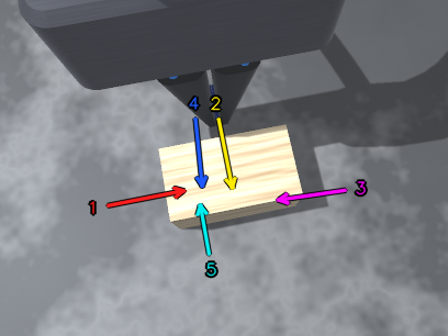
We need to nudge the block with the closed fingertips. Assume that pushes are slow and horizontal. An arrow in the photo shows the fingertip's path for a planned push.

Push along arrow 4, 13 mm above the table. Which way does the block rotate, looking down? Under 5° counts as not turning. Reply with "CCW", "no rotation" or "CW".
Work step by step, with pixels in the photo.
The push goes from (195, 119) to (202, 186).
In the photo, it goes mostly down.
The center of mass is at (230, 179).
The push's line passes left of the center of mass.
Pushing down, left of the center of mass, turns it counterclockwise.
Answer: CCW
